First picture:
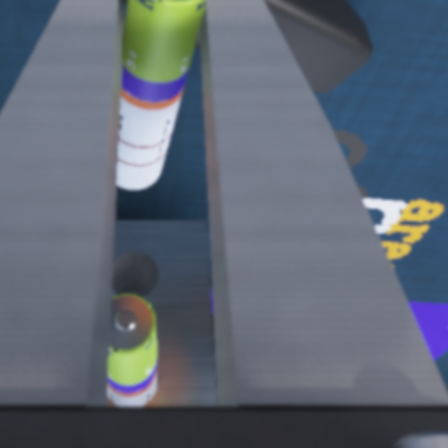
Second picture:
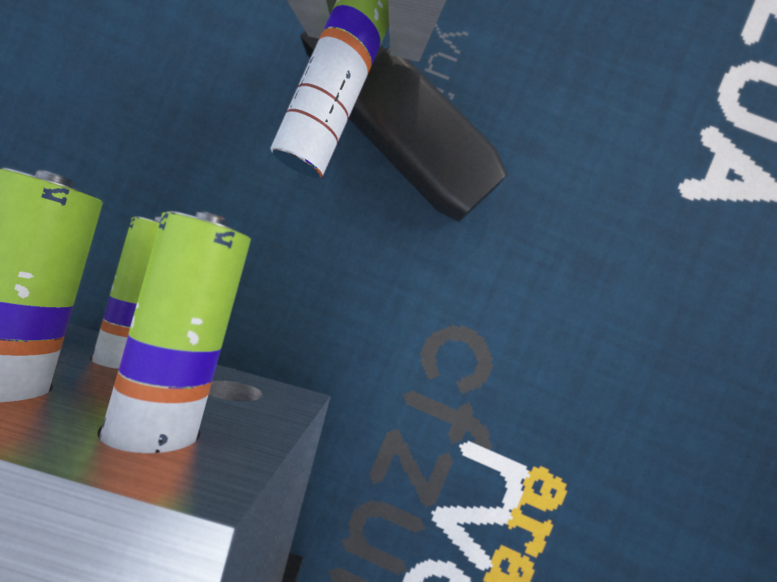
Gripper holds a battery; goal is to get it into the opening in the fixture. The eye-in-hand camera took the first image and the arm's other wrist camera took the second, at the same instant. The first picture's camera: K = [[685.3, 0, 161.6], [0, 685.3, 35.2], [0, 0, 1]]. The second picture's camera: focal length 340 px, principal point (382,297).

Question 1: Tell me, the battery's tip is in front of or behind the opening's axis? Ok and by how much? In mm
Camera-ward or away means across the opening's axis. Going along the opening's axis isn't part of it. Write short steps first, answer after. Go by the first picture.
The first picture: tip at (131,164), opening at (134,274)
The second picture: tip at (296,164), opening at (233,390)
Let g be the gap along the axis, d the offset away from the first picture's camera, and s the offset to the right in the first picture
s ≈ 0.8 mm
In the first picture it looks 18.3 mm out along the axis: 0.44 g + 0.9 d = 18.3
In the second picture it looks 42.4 mm out along the axis: 0.95 g + 0.3 d - 0.09 s = 42.4
Solving: g = 45.3 mm, d = -1.8 mm
Answer: In front, 1.8 mm
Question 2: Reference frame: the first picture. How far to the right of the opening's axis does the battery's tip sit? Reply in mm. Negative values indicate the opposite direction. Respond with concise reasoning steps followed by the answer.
Tip at (131,164), opening at (134,274)
Gap along the axis ≈ 45.2 mm
Pushed straight in, it lands at (137,280)
Its miss has a component of 3.5 px to the right
Scale that way ≈ 4.47 px/mm
Offset = 3.5 / 4.47 = 0.8 mm
Answer: 0.8
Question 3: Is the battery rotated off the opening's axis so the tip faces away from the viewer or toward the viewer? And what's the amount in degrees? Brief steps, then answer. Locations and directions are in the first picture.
Tip at (131,164)
30 mm back along its center line: (156,48)
If it were straight, that would be at (125,46)
The difference has a component of 2.0 px toward the viewer
At about 4.93 px/mm, that's 2.0 / 4.93 = 0.4 mm
Its back end leans asin(0.4 / 30) = 1° that way, so its tip points away from the viewer
Answer: Away, 1°
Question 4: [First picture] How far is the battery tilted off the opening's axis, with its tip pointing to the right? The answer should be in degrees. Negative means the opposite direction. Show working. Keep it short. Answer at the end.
Tip at (131,164)
30 mm back along its center line: (156,48)
If it were straight, that would be at (125,46)
The difference has a component of 31.6 px to the right
At about 6.86 px/mm, that's 31.6 / 6.86 = 4.6 mm
Its back end leans asin(4.6 / 30) = 9° that way, so its tip points to the left
Answer: -9
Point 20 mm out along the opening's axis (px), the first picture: (131,229)
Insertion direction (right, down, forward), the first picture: [0.00, 0.71, 0.71]
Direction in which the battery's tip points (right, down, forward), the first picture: [-0.15, 0.70, 0.70]
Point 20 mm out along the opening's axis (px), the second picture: (260,290)
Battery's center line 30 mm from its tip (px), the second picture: (359,23)
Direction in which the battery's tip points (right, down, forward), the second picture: [-0.40, 0.92, -0.02]
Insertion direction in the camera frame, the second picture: [-0.25, 0.97, -0.03]
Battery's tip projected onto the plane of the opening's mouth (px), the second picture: (234,393)
